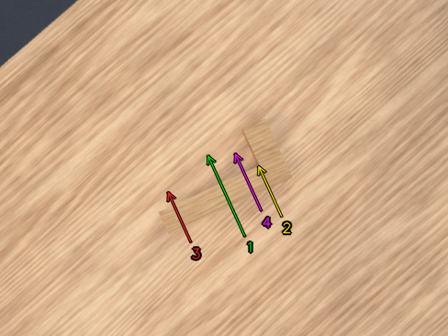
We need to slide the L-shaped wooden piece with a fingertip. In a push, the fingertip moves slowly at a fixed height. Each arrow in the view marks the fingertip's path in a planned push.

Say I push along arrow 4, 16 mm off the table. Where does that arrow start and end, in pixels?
From (261, 210) to (235, 154)

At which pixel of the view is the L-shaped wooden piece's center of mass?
(234, 182)

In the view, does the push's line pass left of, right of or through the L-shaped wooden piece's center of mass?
Right of it

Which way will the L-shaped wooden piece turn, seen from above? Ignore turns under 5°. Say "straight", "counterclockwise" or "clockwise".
counterclockwise
